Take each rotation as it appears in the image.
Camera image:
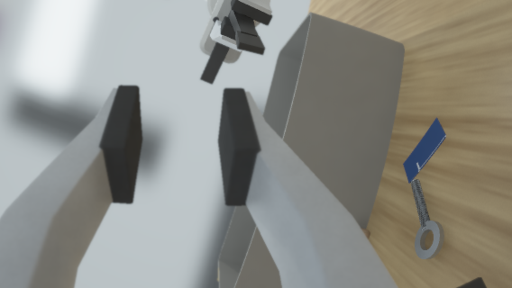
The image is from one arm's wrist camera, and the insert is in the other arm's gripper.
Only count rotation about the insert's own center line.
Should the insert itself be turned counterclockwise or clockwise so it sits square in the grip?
Clockwise

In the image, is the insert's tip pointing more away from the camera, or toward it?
Toward
